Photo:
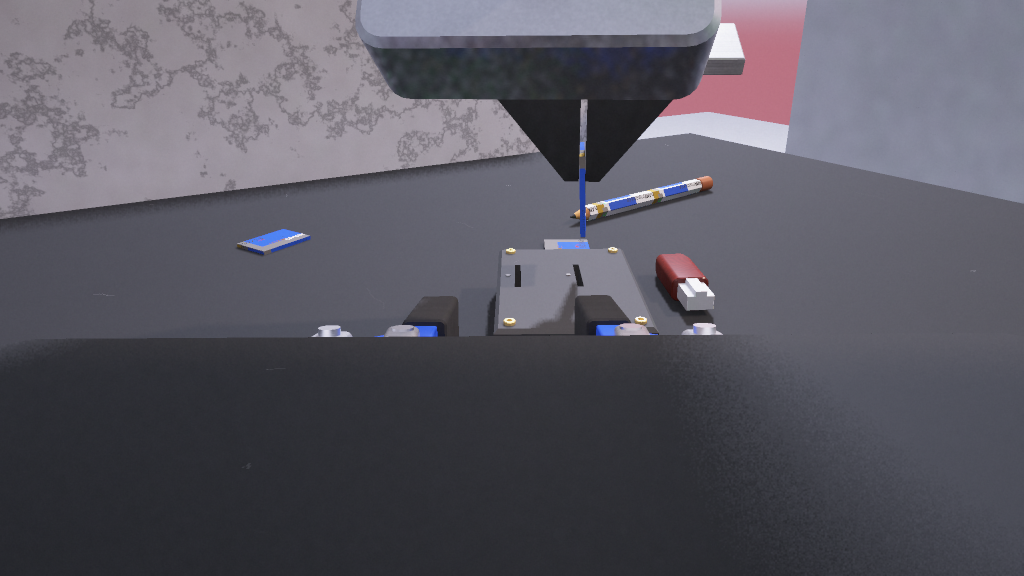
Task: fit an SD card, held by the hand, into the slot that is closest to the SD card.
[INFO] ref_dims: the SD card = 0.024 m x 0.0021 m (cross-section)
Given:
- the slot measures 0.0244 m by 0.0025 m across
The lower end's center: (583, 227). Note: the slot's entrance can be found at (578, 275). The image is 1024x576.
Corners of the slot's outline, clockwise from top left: (572, 264), (578, 264), (583, 286), (577, 286)
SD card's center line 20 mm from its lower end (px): (582, 179)
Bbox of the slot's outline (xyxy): [572, 264, 583, 286]
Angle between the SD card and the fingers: 22.2°

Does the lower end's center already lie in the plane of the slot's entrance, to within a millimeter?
No
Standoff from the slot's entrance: 20.3 mm
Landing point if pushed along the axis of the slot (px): (581, 273)
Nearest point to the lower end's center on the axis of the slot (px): (579, 228)

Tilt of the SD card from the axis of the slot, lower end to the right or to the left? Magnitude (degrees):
2.3° right

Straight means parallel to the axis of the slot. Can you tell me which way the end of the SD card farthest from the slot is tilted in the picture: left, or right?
Left

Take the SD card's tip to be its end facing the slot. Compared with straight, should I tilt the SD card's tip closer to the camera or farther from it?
Closer to the camera.

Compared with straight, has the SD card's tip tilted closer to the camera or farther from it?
Farther from the camera.

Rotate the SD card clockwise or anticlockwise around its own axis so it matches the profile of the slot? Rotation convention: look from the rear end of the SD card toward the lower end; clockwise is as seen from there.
Anticlockwise

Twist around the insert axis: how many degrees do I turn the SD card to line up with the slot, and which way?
5.7°, counterclockwise

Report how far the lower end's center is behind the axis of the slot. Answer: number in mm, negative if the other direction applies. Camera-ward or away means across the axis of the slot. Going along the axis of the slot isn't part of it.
2.1

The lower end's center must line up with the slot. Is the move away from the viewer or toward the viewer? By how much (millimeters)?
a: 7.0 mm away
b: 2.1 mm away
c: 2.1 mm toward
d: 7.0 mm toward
c
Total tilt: 3.2°
